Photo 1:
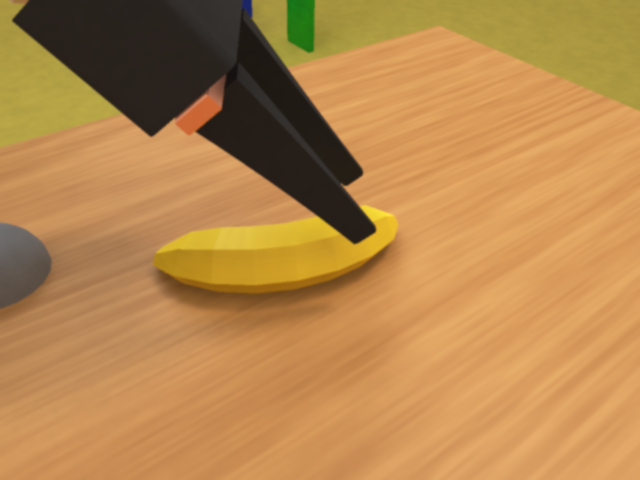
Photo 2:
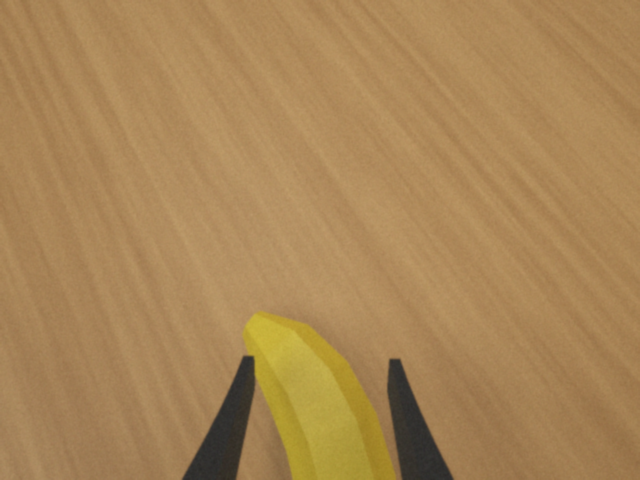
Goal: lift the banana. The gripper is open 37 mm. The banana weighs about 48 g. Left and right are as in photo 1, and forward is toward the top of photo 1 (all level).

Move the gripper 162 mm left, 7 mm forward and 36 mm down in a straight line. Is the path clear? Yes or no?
No
